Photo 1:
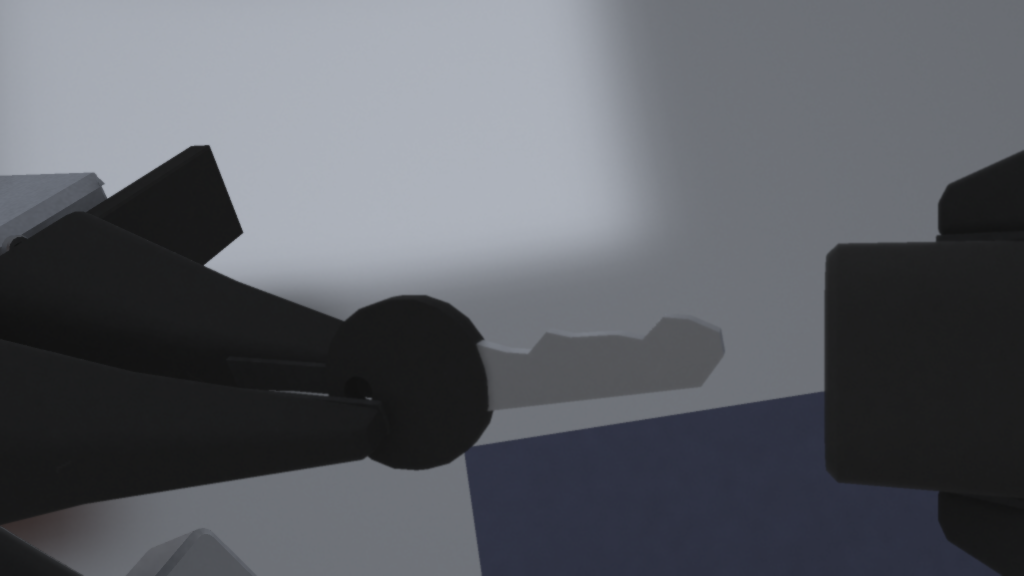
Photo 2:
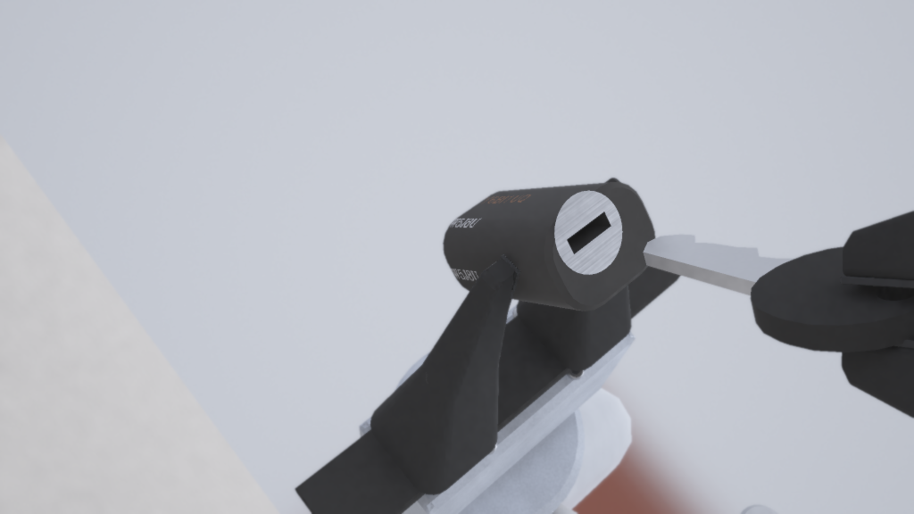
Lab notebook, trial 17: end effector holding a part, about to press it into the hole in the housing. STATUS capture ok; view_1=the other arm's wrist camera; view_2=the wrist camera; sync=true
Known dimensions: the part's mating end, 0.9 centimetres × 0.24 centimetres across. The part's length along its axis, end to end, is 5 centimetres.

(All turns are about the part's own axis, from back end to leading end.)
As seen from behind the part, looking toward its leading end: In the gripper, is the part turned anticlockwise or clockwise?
anticlockwise

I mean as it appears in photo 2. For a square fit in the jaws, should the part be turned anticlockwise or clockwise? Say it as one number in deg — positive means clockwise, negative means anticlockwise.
22

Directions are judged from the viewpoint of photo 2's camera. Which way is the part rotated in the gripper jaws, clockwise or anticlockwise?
anticlockwise

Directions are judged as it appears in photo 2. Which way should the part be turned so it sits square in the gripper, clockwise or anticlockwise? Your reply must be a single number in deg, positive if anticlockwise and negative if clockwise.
-22
